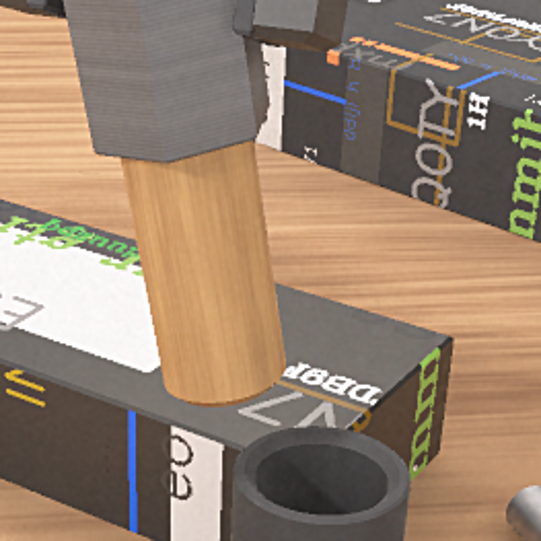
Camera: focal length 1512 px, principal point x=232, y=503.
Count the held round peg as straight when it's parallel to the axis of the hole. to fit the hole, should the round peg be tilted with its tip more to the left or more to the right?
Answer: left

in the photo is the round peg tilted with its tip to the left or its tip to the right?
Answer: right

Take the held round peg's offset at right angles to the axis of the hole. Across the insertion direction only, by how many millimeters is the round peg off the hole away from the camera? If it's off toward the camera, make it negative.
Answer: +5.2 mm

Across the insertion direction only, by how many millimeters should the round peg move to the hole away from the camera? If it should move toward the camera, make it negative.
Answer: -5.2 mm

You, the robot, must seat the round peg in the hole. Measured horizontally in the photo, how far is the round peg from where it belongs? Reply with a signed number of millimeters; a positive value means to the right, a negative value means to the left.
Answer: -13.1 mm

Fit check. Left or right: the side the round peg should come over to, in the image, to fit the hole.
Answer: Right

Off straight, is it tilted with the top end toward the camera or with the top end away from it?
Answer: Top away

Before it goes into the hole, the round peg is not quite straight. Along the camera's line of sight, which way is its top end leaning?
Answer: Away from the camera
